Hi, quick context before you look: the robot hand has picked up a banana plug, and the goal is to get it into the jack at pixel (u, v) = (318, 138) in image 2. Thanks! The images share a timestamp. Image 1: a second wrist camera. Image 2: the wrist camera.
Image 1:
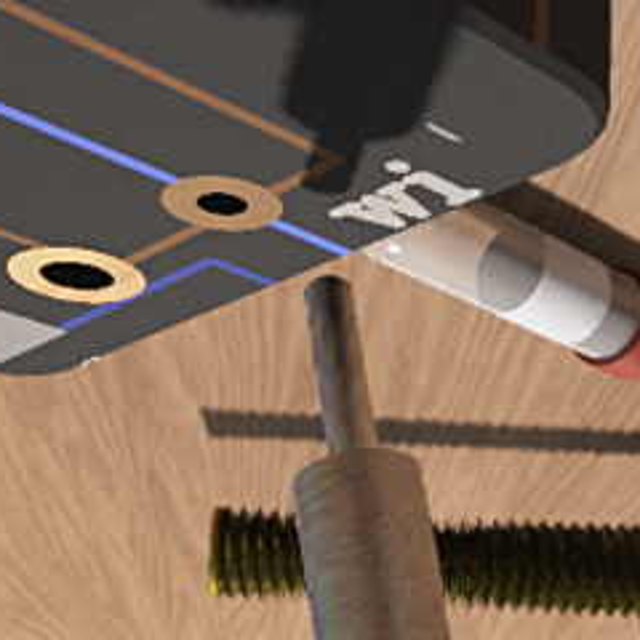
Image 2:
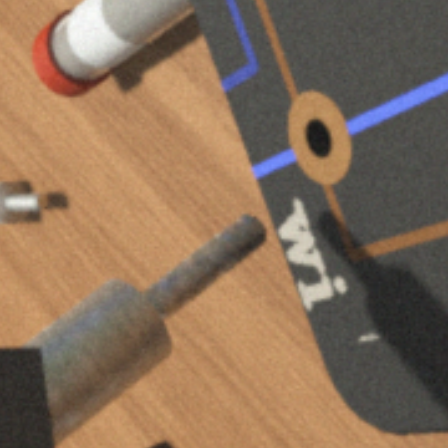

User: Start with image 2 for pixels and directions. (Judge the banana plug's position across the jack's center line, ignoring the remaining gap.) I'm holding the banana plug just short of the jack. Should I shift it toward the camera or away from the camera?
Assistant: I should shift it toward the camera.
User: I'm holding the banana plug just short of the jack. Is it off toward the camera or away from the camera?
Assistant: It's off away from the camera.
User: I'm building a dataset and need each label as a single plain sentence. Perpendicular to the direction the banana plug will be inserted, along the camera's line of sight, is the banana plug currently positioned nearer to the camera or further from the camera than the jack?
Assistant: It is positioned further from the camera.
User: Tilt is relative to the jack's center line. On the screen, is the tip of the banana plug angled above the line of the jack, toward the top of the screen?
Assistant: Yes
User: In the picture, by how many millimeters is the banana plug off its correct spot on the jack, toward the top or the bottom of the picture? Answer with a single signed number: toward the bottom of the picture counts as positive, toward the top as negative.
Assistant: +6.6 mm
